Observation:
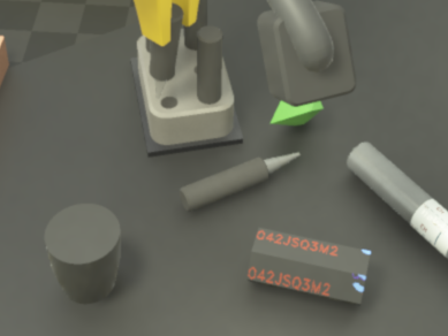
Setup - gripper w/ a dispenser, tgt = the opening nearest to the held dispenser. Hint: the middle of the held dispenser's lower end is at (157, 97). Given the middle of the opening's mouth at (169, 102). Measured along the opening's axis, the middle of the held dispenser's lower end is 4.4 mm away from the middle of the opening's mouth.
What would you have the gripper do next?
Tilt the dispenser's tail end 6° to the left and 7° away from the viewer, pivoting on its bottom. Shift the dispenser 5.9 mm to the right. Then push it straight in.
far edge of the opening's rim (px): (168, 96)
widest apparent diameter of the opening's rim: 17 px
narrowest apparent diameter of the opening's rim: 12 px
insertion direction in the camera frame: [-0.08, 0.75, 0.65]
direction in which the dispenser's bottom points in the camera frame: [-0.21, 0.67, 0.72]
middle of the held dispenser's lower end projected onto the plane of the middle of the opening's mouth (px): (158, 103)
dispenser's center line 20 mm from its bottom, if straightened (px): (156, 70)
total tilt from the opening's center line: 9°
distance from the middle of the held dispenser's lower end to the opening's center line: 5.9 mm
